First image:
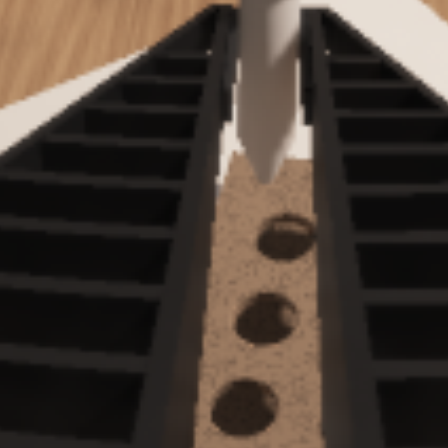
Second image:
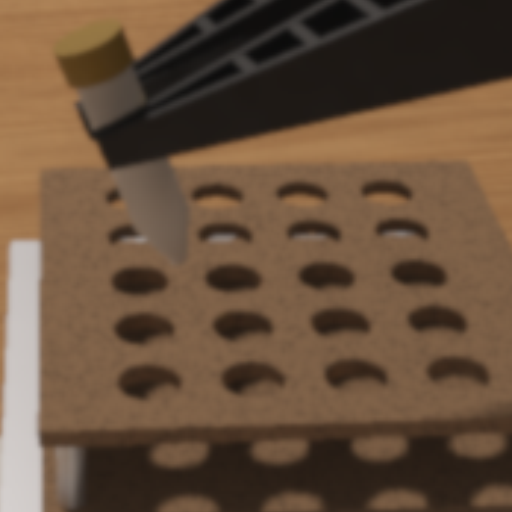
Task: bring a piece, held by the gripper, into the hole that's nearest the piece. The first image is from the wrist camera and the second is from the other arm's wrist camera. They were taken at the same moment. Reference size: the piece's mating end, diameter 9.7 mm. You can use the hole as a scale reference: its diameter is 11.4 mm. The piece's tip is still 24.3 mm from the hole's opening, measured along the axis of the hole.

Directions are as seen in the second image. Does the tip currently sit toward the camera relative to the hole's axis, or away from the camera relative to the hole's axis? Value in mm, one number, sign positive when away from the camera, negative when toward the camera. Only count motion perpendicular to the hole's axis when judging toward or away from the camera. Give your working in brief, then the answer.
The second image: tip at [180, 262], hole at [150, 381]
The first image: tip at [265, 180], hole at [284, 236]
Let g be the gap along the axis, d the offset away from the second image's camera, and s the offset to the right in the second image
s ≈ 5.1 mm
In the second image it looks 20.3 mm out along the axis: 0.84 g + 0.54 d - 0.01 s = 20.3
In the first image it looks -2.0 mm across the axis (right is positive): 0.94 d - 0.33 s = -2.0
Solving: g = 24.4 mm, d = -0.3 mm
=> -0.3

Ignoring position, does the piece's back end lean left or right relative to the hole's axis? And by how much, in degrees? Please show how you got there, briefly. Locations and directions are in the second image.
Tip at [180, 262]
30 mm back along its center line: [116, 107]
If it were straight, that would be at [182, 97]
The difference has a component of 66.1 px left
At about 6.24 px/mm, that's 66.1 / 6.24 = 10.6 mm
Its back end leans asin(10.6 / 30) = 21° that way, so its tip points right
=> Left, 21°
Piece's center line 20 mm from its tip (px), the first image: [268, 75]
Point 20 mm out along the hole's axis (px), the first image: [276, 173]
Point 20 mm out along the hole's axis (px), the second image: [150, 283]
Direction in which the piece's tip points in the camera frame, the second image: [0.34, 0.80, 0.49]
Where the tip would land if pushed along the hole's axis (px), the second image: [179, 383]
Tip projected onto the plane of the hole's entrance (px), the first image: [275, 257]

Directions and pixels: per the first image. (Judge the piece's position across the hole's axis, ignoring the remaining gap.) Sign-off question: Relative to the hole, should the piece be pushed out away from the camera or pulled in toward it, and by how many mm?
Out away from the camera, 4.7 mm
